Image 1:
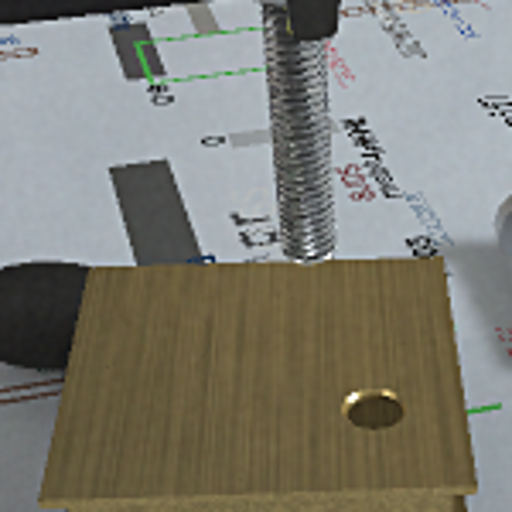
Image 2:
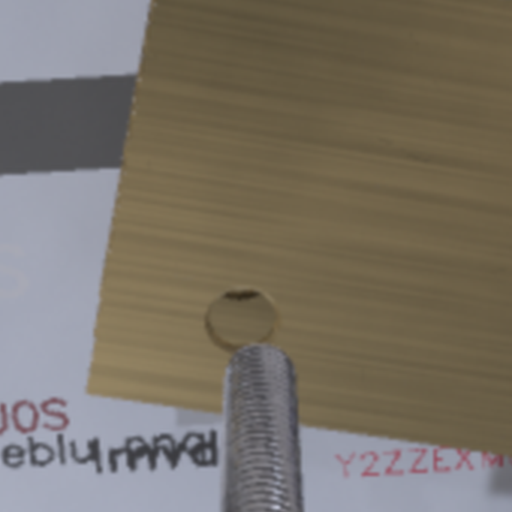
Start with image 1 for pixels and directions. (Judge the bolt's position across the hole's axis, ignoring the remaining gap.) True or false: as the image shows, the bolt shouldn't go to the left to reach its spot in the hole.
True
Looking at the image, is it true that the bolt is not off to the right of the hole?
Yes
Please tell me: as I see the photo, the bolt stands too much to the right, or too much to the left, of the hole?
Too much to the left
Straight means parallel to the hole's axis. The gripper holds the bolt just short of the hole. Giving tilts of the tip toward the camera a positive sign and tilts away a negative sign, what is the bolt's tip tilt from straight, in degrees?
-2°
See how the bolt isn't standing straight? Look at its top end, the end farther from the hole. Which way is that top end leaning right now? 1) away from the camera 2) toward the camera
2
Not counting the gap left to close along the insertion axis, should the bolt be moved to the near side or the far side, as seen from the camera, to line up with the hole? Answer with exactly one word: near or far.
far
